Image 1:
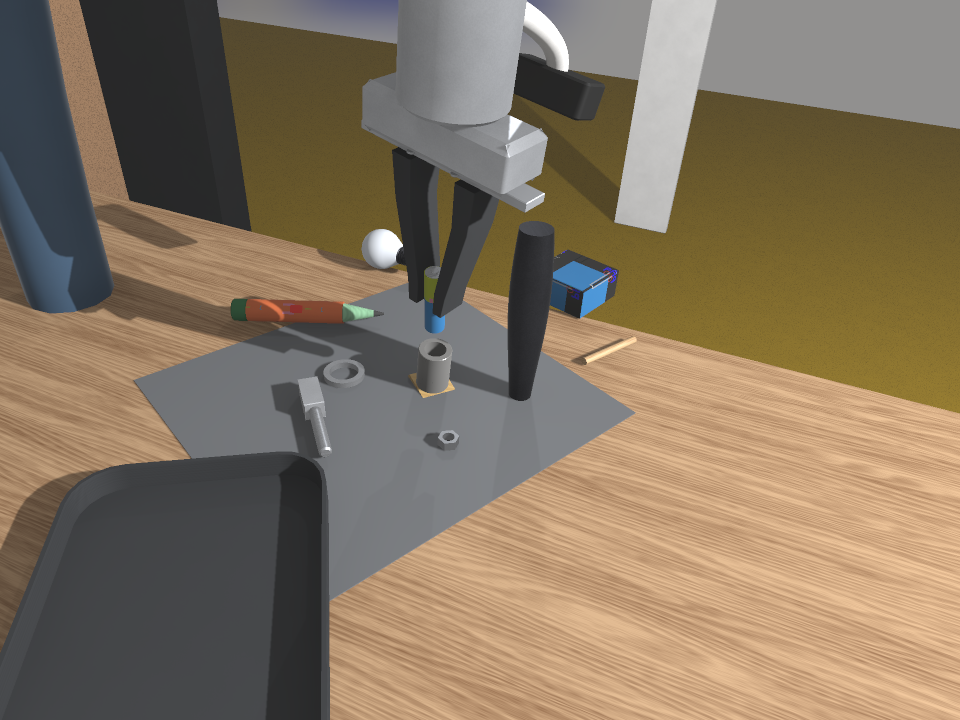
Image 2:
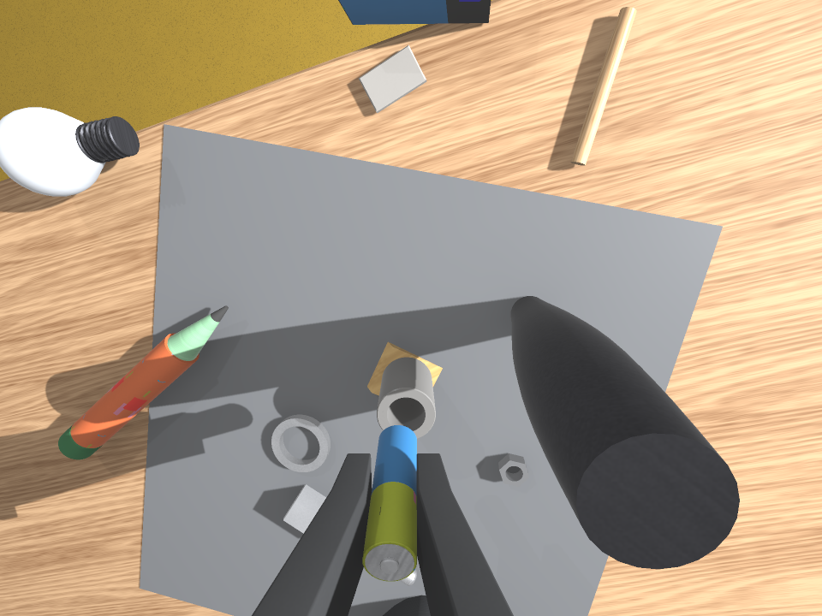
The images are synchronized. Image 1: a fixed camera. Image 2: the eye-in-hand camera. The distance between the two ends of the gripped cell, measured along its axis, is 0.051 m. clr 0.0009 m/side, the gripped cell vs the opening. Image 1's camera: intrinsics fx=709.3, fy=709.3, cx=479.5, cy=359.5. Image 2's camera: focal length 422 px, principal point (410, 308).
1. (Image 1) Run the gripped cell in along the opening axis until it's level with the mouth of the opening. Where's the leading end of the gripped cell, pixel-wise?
(432, 347)
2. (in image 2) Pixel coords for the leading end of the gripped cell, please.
(397, 440)
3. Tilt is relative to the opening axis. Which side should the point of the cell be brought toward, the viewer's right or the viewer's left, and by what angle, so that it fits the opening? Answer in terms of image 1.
The viewer's left, 4°
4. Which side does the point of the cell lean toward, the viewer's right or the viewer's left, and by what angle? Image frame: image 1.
The viewer's right, 4°
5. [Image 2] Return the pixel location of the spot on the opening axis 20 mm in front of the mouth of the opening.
(405, 442)
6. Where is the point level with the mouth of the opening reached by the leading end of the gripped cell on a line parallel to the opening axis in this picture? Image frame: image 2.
(399, 414)
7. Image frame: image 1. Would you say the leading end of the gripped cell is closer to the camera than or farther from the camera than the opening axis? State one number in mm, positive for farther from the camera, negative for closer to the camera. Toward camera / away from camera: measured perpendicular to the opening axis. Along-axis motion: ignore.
+2
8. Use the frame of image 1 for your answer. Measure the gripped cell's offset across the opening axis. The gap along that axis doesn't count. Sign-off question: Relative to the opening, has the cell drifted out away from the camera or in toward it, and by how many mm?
Out away from the camera, 2 mm
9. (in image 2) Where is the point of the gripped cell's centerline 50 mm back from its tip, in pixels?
(389, 563)
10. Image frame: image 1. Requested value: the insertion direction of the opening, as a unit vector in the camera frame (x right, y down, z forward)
[-0.11, 0.73, 0.68]
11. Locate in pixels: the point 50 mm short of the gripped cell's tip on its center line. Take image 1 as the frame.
(434, 272)
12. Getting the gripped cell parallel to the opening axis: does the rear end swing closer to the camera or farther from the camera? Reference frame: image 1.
farther
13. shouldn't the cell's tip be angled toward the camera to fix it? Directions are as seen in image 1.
yes
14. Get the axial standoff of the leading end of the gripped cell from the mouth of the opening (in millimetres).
19 mm
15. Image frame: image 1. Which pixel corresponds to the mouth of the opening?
(435, 349)
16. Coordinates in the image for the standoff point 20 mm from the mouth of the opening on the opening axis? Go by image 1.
(437, 328)
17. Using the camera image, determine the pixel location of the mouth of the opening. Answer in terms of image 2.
(406, 415)
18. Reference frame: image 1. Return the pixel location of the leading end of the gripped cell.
(434, 326)
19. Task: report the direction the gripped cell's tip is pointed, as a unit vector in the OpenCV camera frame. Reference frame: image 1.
[-0.05, 0.69, 0.72]
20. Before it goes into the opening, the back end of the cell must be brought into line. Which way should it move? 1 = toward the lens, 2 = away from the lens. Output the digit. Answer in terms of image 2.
1
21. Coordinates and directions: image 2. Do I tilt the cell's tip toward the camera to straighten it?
No.
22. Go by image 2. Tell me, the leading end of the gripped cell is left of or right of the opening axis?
left
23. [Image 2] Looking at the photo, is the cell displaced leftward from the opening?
Yes
